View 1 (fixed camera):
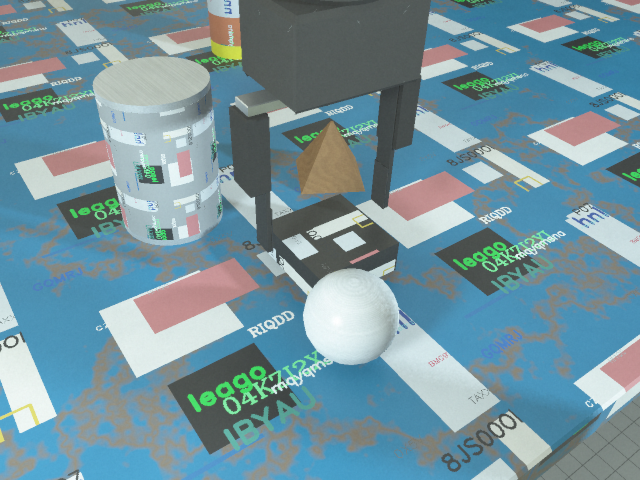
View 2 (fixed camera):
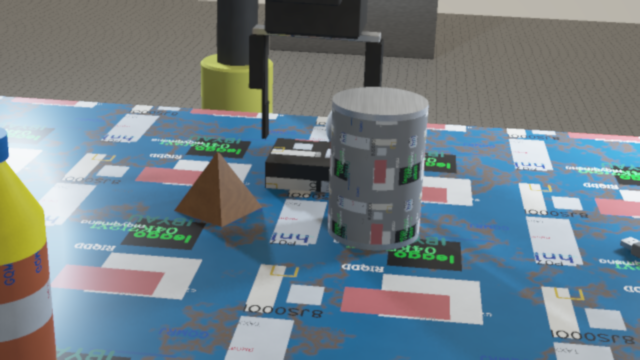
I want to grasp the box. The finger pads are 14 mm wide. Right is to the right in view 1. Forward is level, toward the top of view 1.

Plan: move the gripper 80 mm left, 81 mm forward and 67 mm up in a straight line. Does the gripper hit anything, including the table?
Yes
